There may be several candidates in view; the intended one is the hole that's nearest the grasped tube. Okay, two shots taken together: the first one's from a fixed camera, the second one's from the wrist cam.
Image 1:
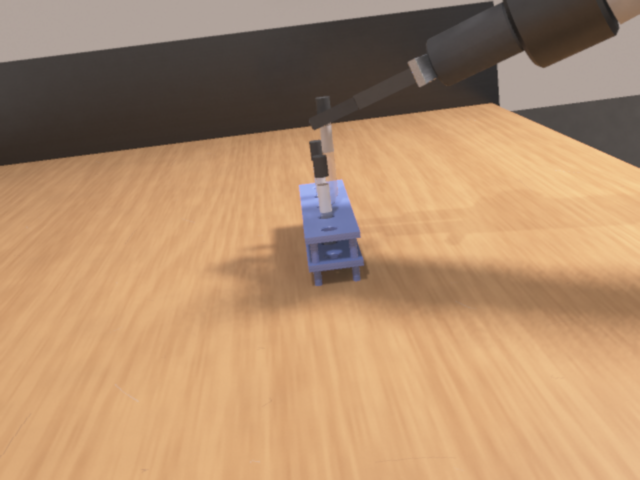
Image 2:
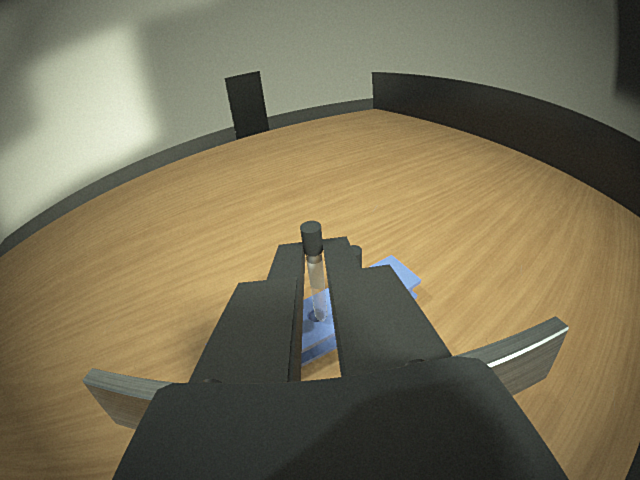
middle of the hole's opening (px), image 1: (324, 205)
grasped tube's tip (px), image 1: (333, 203)
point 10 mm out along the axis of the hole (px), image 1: (322, 193)
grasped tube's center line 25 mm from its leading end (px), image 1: (330, 171)
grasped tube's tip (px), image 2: (322, 320)
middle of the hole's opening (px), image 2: (316, 314)
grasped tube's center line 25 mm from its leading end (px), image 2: (319, 299)
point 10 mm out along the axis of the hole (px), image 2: (314, 306)
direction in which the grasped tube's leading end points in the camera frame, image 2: [0.07, 0.80, 0.60]
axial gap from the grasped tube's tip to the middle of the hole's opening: 1.0 mm
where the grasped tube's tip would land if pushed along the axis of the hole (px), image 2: (322, 321)
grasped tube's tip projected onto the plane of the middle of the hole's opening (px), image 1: (333, 204)
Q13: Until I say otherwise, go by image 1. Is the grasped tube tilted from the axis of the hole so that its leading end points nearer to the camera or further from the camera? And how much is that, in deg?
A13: nearer, 1.5°
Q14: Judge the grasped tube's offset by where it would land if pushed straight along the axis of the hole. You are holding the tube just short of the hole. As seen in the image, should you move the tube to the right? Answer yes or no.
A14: No
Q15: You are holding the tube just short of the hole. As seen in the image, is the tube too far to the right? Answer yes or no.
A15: Yes
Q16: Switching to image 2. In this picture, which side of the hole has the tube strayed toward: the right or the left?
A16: It has strayed toward the right.
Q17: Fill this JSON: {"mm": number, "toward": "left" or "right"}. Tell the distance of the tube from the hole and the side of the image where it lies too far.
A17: {"mm": 3.2, "toward": "right"}
